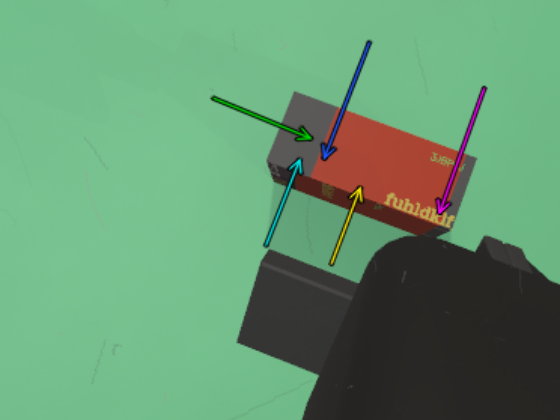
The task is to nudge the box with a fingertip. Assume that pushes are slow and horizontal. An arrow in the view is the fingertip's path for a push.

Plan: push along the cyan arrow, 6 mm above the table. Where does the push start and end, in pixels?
From (266, 245) to (299, 160)

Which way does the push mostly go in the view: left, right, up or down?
up

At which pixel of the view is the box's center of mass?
(366, 170)

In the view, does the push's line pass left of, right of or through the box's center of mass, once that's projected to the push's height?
Left of it

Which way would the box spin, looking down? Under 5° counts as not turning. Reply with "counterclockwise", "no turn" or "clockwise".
clockwise
